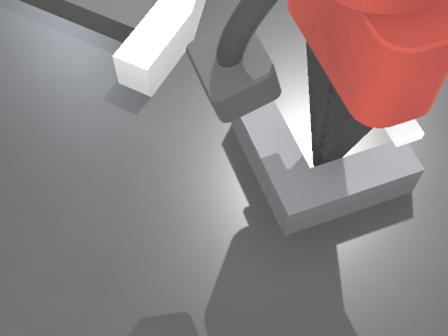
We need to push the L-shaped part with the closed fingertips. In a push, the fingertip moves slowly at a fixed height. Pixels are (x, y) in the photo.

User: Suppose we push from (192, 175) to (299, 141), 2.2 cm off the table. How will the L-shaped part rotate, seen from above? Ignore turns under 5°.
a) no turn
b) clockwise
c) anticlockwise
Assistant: b
